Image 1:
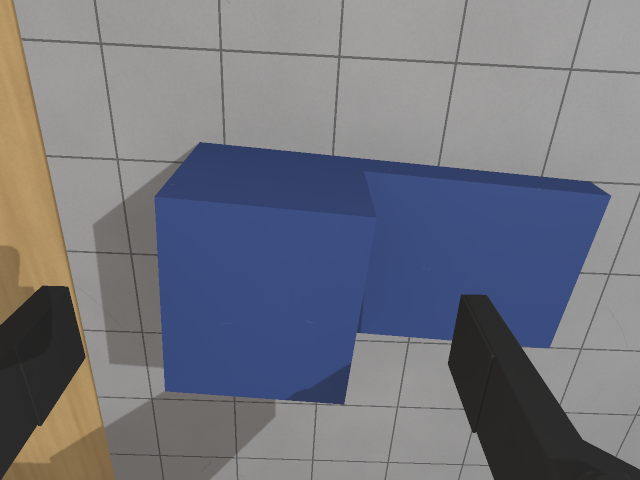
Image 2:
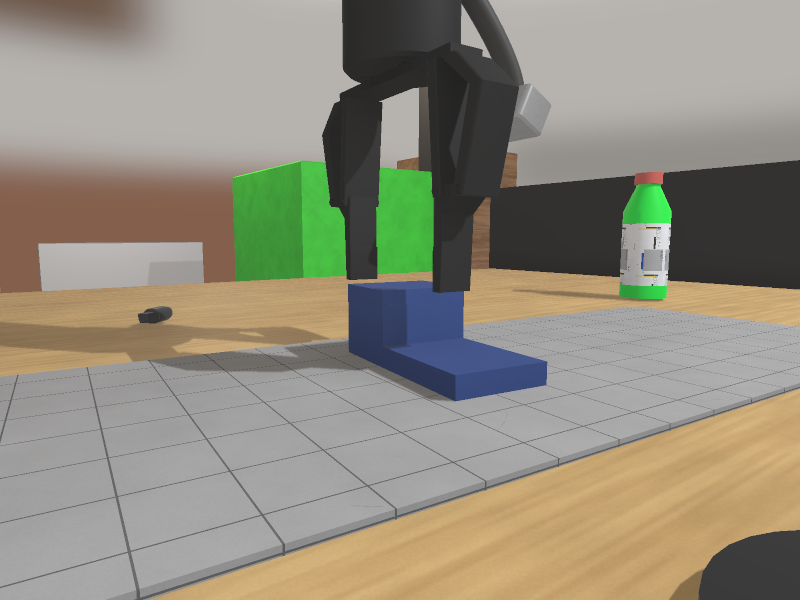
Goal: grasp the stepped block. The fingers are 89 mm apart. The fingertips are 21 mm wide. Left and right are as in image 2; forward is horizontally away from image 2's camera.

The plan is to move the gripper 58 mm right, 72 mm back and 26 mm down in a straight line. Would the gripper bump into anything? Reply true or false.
true
